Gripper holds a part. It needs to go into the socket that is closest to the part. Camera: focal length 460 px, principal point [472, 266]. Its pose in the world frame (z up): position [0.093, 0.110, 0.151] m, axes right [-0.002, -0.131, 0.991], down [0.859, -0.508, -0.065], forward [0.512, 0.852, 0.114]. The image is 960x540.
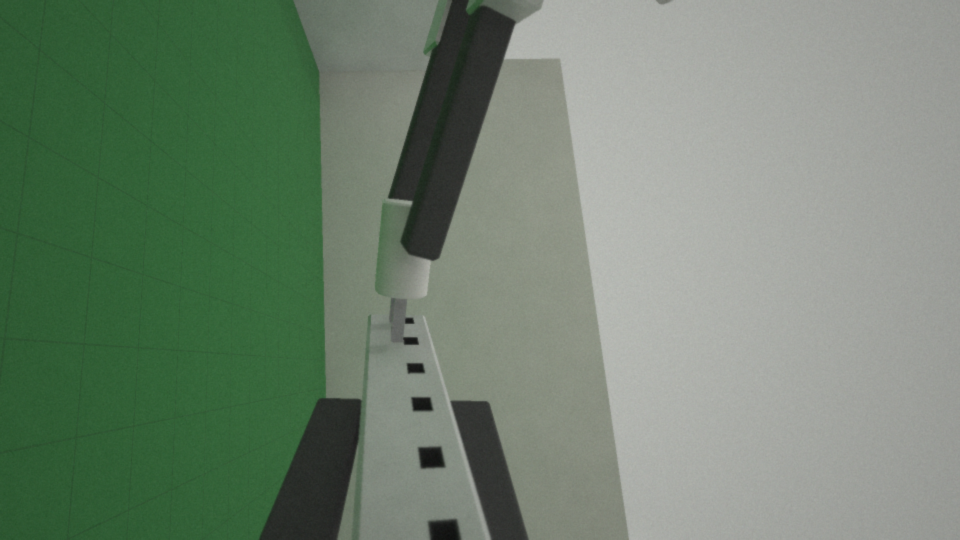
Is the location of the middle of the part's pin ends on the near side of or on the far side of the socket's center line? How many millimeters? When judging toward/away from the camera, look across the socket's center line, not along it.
Near side, 6.1 mm

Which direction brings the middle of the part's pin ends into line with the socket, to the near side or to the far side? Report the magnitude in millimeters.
Far side, 6.1 mm

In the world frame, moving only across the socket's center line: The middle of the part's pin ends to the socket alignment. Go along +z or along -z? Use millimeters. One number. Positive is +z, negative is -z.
5.0

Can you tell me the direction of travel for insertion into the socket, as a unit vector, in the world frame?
[0.94, -0.31, -0.12]

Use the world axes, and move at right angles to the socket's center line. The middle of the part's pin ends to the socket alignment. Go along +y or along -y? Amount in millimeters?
+y, 5.6 mm

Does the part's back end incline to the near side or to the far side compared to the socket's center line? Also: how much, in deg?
Far side, 3°

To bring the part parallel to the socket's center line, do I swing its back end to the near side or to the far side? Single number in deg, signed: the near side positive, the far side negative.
3

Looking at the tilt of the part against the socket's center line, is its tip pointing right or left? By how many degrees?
Left, 3°

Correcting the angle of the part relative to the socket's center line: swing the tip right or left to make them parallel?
Right

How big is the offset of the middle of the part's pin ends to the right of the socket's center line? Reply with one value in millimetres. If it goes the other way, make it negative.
-5.0

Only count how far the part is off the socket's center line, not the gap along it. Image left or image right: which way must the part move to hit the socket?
Image right

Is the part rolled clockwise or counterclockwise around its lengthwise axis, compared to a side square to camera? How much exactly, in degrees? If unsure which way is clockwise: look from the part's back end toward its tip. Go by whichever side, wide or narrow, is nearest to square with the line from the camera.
Counterclockwise, 4°

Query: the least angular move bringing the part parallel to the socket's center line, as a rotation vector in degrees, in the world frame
[-1, -3, 3]

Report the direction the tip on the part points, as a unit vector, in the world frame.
[0.92, -0.35, -0.17]

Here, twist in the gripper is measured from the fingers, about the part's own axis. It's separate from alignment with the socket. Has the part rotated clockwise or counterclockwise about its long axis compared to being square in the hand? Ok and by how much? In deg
Clockwise, 6°

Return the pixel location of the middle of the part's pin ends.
[395, 329]

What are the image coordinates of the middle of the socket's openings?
[408, 330]

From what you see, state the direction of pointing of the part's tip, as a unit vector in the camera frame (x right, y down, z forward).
[-0.12, 0.98, 0.15]

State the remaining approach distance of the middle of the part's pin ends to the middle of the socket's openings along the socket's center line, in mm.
2.1 mm

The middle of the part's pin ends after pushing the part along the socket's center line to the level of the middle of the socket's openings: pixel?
[395, 335]

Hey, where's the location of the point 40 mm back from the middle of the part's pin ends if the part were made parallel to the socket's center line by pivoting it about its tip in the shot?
[400, 220]

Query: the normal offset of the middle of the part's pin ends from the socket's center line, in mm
7.9 mm
